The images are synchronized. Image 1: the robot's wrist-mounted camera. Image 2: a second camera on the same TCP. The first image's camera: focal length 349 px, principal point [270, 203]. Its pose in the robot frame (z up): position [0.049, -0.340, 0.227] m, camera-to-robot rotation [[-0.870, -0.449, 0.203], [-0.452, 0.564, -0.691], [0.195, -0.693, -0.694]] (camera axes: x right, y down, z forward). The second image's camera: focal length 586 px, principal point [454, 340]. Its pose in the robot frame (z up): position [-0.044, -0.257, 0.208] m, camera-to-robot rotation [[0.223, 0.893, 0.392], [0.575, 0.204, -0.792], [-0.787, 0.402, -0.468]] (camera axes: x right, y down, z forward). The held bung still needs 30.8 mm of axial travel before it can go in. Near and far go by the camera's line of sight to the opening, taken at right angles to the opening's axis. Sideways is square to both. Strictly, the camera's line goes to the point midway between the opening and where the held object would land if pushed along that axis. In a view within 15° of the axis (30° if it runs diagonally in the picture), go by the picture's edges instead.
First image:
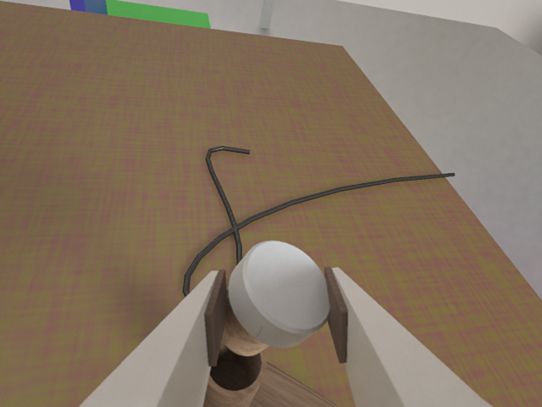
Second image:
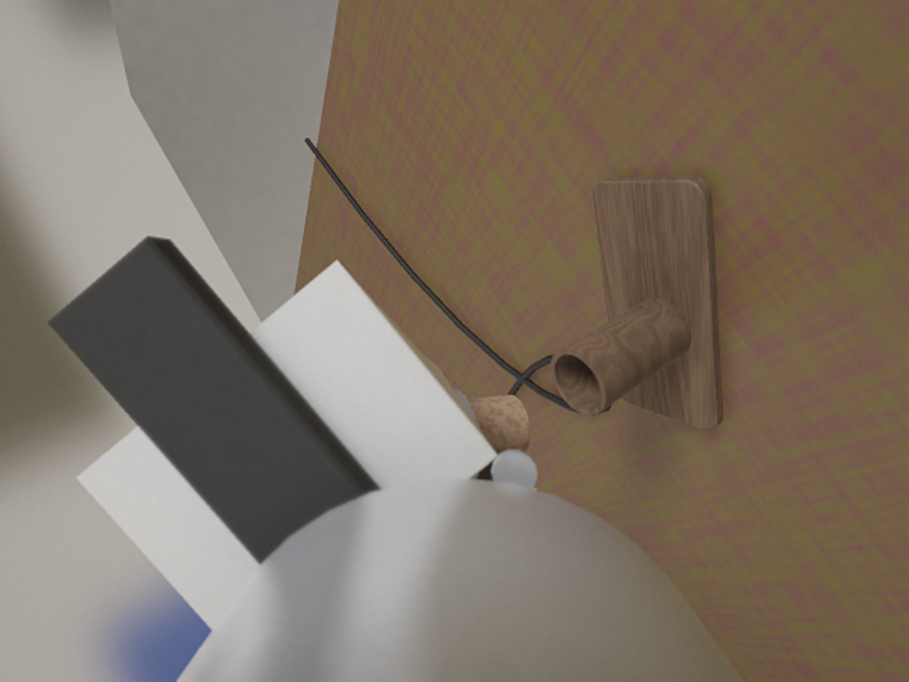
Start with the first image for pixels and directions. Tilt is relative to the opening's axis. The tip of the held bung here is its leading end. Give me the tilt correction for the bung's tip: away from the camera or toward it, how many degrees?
Away from the camera, 6°
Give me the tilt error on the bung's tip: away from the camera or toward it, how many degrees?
Toward the camera, 6°
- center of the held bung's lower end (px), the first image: [243, 326]
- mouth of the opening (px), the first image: [234, 361]
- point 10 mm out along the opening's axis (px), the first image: [238, 351]
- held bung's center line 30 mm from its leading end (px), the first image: [288, 283]
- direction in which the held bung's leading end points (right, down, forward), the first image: [-0.49, 0.63, 0.60]
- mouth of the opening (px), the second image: [576, 382]
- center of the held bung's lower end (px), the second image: [514, 424]
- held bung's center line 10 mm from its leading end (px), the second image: [488, 429]
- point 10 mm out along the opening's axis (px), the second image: [557, 394]
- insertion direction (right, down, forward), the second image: [0.79, -0.40, 0.47]
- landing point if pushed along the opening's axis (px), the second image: [577, 384]
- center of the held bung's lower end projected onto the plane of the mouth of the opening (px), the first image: [233, 360]
